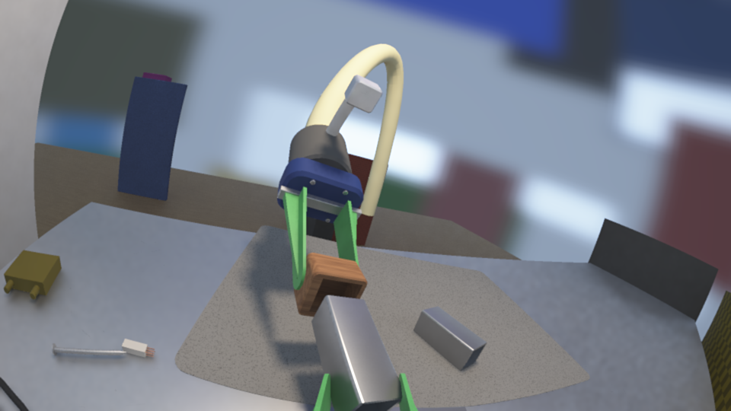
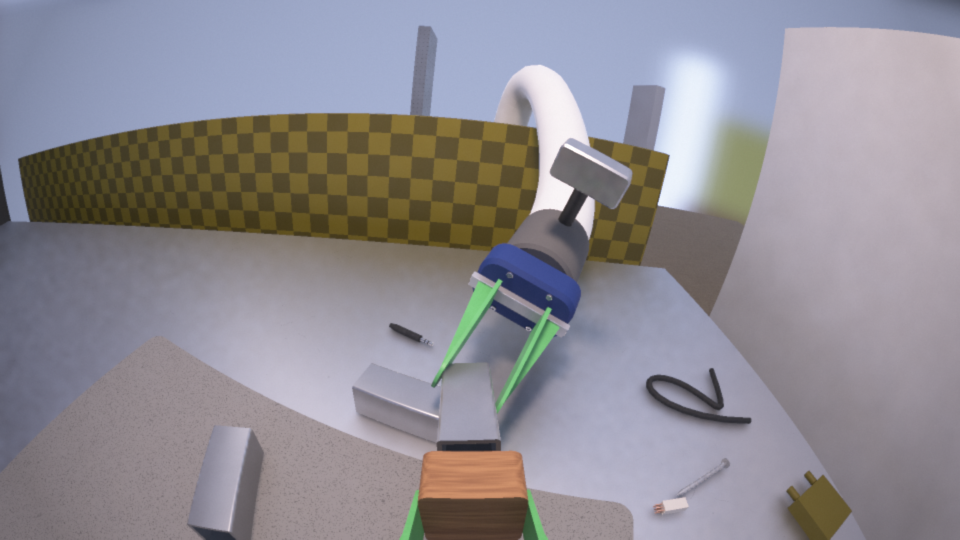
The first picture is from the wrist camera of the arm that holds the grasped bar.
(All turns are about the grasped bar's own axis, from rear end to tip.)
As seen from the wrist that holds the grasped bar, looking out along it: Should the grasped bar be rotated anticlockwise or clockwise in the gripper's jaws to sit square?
Anticlockwise
